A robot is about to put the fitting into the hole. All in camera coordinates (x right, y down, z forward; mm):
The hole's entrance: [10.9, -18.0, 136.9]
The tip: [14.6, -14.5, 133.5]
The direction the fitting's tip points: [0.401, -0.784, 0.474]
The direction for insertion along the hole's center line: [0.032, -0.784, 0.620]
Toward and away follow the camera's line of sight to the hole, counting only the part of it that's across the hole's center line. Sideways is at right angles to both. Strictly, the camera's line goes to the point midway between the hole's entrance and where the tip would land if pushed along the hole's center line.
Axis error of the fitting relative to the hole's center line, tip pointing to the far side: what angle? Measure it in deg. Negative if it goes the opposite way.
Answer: -5

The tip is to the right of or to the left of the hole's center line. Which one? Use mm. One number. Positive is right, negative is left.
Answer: +3.9

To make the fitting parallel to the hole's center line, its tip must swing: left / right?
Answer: left
